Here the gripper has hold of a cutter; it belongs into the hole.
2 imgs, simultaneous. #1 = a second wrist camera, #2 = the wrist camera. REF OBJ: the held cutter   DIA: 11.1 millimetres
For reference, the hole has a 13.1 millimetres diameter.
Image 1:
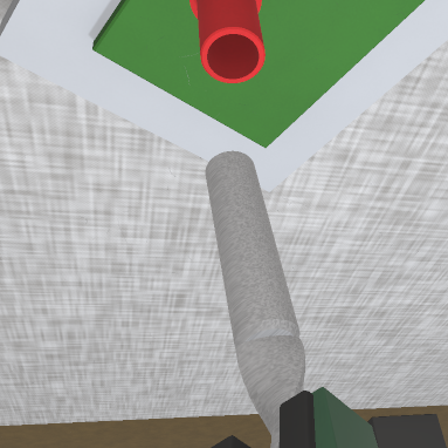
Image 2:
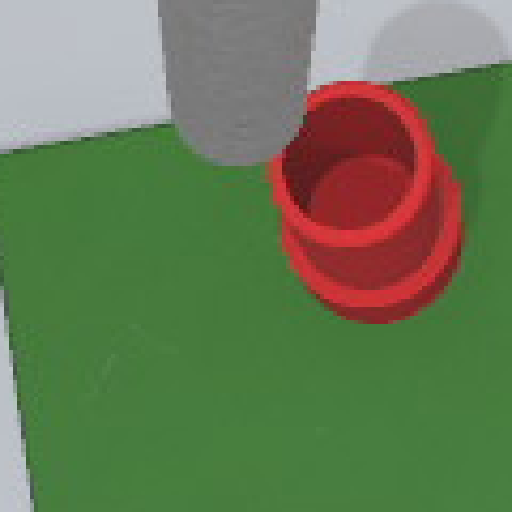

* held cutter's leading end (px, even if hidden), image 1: (229, 168)
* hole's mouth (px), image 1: (233, 57)
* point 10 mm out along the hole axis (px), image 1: (236, 82)
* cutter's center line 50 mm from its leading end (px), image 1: (271, 359)
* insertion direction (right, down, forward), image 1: [-0.13, -0.80, 0.59]
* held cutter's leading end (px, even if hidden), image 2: (237, 102)
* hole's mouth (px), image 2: (348, 163)
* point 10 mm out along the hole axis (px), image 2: (340, 139)
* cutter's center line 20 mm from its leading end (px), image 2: (237, 20)
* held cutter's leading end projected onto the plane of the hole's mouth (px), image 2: (283, 185)
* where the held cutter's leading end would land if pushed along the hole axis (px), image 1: (220, 77)

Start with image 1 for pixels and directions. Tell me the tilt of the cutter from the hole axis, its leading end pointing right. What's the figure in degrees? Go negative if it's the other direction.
-4.5

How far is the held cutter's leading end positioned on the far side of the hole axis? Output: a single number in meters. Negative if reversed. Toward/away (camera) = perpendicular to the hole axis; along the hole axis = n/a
0.0056

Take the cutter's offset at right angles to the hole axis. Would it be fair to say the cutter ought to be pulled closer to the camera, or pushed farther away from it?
pulled

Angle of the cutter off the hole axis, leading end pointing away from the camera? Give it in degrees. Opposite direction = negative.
6.9

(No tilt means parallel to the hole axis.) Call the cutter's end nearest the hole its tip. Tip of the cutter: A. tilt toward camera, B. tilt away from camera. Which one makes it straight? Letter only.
A
